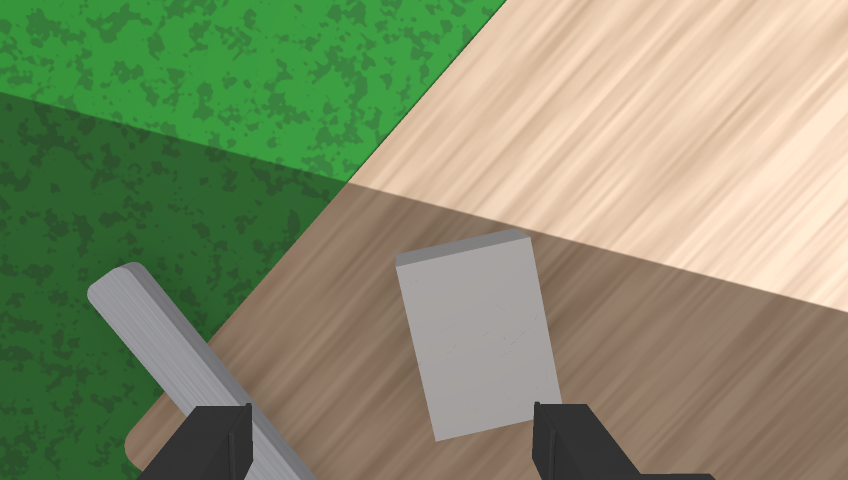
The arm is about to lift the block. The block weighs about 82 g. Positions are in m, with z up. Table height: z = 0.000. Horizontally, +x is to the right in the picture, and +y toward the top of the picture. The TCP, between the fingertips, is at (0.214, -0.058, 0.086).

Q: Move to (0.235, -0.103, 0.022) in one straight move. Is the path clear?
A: Yes.

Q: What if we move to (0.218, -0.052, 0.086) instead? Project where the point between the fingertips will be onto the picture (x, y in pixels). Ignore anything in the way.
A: (410, 410)

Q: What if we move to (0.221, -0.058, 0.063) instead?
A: (415, 394)

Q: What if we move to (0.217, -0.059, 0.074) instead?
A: (404, 414)

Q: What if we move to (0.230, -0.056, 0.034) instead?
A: (439, 355)

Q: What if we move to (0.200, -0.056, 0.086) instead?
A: (340, 427)

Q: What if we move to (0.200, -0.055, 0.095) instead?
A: (334, 439)
